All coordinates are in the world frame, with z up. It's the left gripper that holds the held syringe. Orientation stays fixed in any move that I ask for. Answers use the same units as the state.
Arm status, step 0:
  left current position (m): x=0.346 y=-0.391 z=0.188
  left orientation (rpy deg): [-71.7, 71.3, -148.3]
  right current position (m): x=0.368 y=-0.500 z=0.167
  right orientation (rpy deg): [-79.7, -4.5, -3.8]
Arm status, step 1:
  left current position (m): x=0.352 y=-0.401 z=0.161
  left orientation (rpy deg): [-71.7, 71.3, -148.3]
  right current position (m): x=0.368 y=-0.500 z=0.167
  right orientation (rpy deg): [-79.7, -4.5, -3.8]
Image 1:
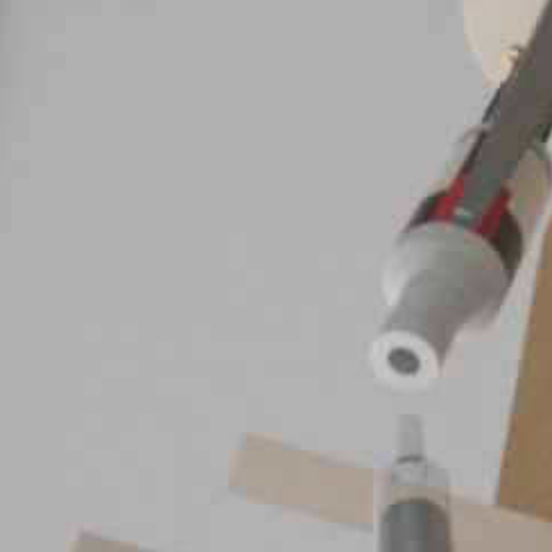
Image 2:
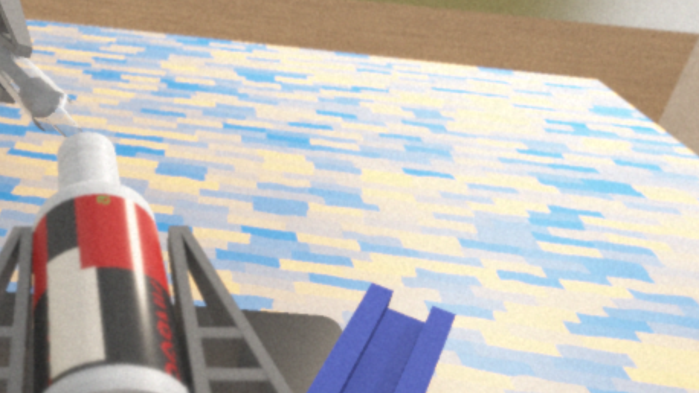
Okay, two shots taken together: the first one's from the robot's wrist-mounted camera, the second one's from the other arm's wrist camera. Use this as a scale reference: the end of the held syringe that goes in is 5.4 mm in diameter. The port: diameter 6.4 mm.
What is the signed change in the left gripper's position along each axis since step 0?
x=0.006 y=-0.010 z=-0.027
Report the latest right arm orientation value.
[-79.7, -4.5, -3.8]
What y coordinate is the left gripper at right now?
-0.401
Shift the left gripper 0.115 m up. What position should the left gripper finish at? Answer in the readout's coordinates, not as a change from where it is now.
x=0.352 y=-0.401 z=0.276
